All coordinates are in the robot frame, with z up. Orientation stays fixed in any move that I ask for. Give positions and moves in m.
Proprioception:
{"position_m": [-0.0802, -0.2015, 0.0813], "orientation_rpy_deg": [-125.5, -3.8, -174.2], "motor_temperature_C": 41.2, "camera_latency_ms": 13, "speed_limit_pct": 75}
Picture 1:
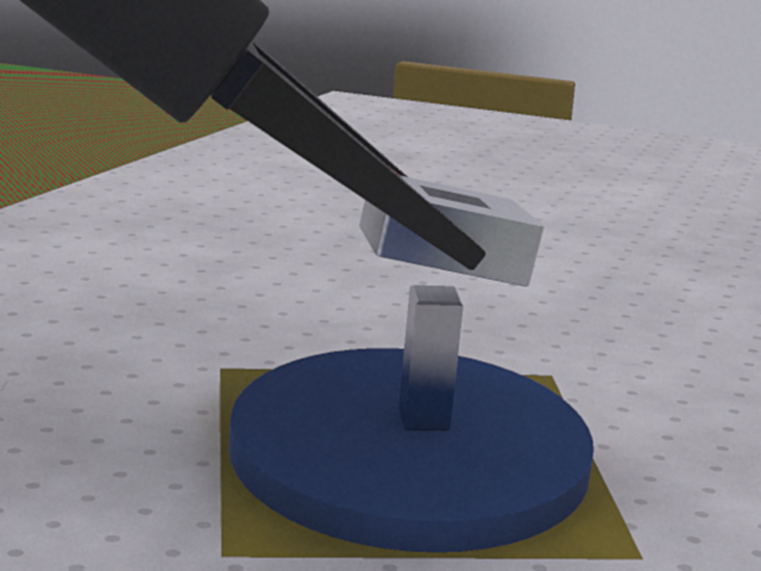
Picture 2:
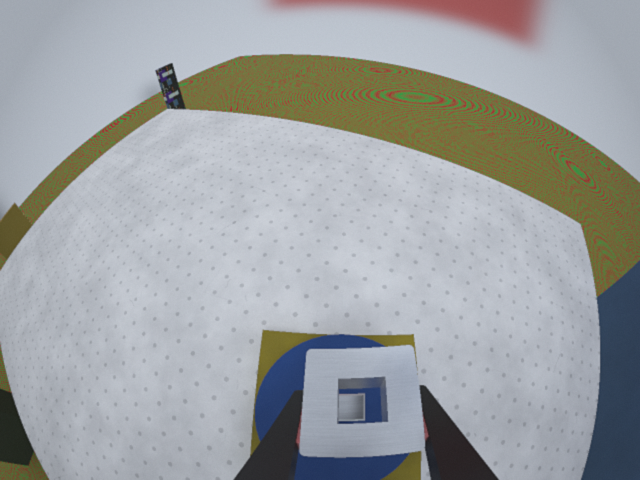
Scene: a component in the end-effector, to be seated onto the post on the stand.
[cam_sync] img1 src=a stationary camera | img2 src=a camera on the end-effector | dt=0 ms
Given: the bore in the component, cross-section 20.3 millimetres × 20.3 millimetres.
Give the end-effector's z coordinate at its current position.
0.0813
